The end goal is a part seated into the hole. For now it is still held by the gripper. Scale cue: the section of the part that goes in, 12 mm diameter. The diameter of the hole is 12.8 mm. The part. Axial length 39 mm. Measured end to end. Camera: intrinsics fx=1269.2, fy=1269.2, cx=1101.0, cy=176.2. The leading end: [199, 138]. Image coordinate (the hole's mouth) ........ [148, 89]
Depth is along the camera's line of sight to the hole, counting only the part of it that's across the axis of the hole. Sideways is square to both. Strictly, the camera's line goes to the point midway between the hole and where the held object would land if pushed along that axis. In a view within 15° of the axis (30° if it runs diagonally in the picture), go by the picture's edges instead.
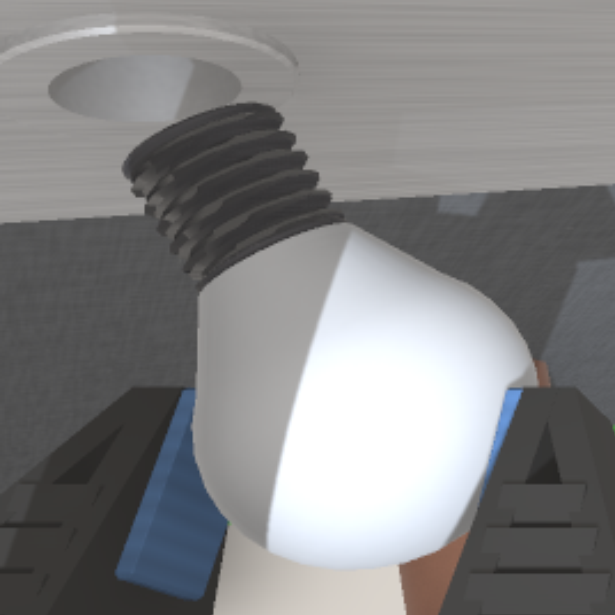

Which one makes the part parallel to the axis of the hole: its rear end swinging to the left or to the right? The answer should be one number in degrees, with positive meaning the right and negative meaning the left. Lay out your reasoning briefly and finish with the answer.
Leading end at [199, 138]
30 mm back along its center line: [398, 448]
If it were straight, that would be at [239, 501]
The difference has a component of 165.9 px to the right
At about 15.1 px/mm, that's 165.9 / 15.1 = 11.0 mm
Its rear end leans asin(11.0 / 30) = 22° that way, so its leading end points to the left
So: -22

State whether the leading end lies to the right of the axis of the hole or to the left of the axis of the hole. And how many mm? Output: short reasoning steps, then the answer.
Leading end at [199, 138], hole at [148, 89]
Gap along the axis ≈ 5.2 mm
Pushed straight in, it lands at [193, 80]
Its miss has a component of 45.9 px to the right
Scale that way ≈ 15.01 px/mm
Offset = 45.9 / 15.01 = 3.1 mm
So: right, 3.1 mm

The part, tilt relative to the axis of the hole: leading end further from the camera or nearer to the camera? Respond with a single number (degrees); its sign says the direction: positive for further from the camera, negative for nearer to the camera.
-3

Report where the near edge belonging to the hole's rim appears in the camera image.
[143, 54]

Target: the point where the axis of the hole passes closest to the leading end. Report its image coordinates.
[154, 147]
